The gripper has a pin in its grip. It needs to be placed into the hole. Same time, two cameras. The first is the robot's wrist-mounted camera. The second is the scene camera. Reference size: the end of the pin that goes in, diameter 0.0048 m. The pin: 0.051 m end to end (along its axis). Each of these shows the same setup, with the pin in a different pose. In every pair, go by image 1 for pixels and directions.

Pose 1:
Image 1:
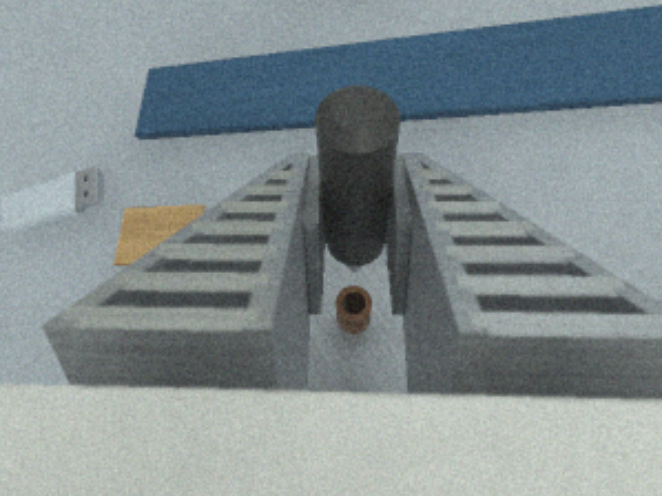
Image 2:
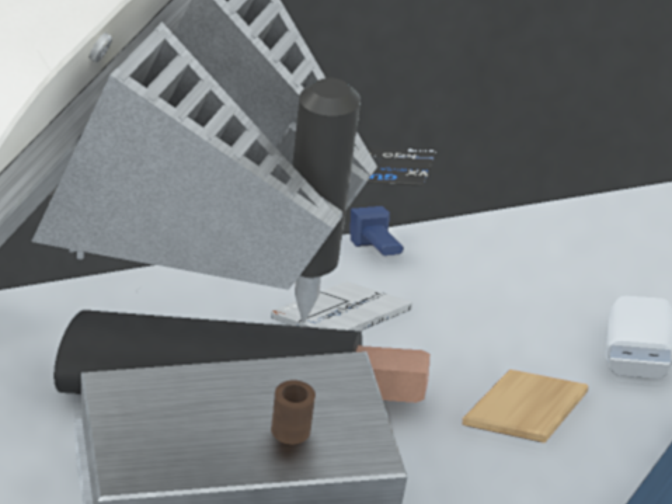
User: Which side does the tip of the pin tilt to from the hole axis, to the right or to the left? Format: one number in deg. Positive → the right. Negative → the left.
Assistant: 0

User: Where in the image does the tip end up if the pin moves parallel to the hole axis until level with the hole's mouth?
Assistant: [353, 303]

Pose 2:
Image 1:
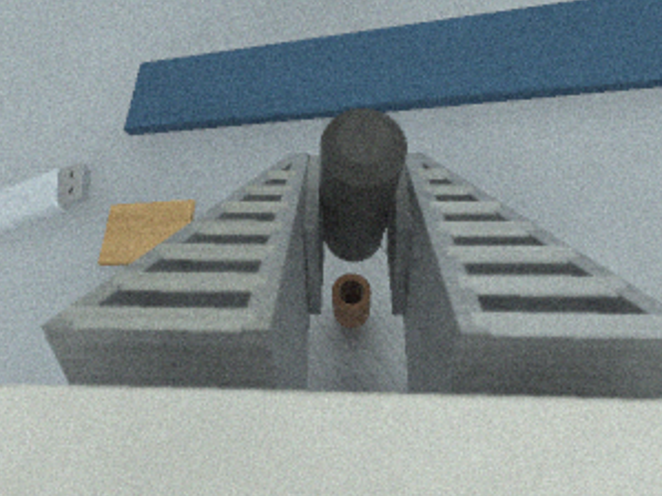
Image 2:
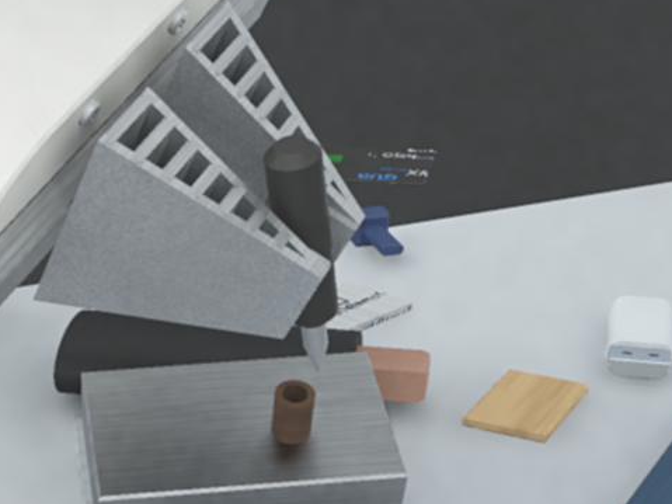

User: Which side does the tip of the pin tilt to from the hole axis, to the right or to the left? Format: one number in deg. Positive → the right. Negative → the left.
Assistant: -2

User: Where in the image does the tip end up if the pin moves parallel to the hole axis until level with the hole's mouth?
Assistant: [350, 272]
